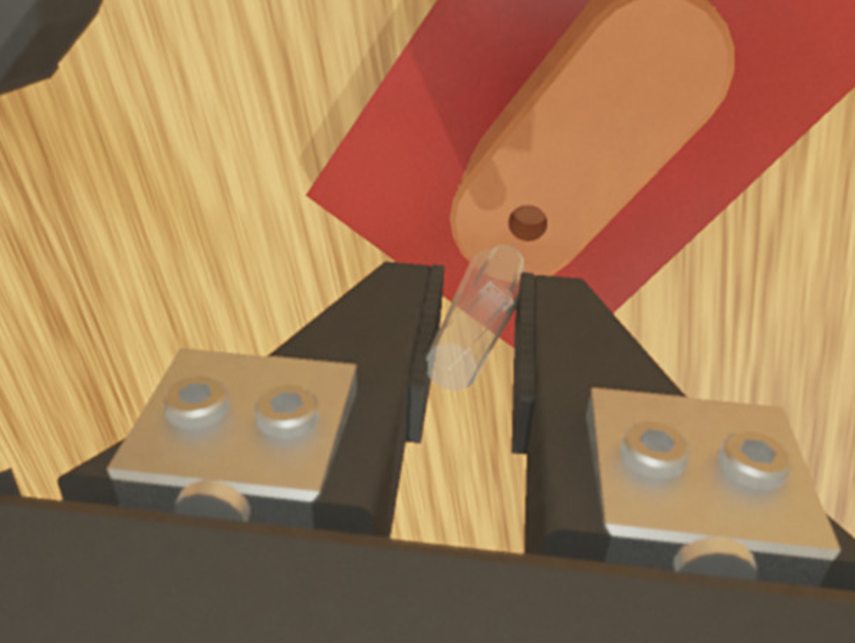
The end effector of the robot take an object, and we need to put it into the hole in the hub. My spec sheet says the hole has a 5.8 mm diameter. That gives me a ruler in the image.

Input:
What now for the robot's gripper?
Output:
Swing the object's rear end 5° to the right and 4° further from the camera, pivoting on its tip. Shift the object 1.9 mm to the right and 3.5 mm nearer to the camera. Then push it straight in.
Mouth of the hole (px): x=527, y=223
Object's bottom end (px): x=505, y=261
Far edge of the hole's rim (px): x=523, y=241
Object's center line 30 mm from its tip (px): x=456, y=356
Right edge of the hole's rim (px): x=547, y=227
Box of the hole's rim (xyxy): [507, 204, 547, 241]
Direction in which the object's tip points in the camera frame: [0.28, -0.42, 0.86]
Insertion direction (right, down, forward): [0.20, -0.50, 0.84]
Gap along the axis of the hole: 6.6 mm
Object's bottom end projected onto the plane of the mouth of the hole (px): x=510, y=242
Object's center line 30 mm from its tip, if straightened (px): x=478, y=379
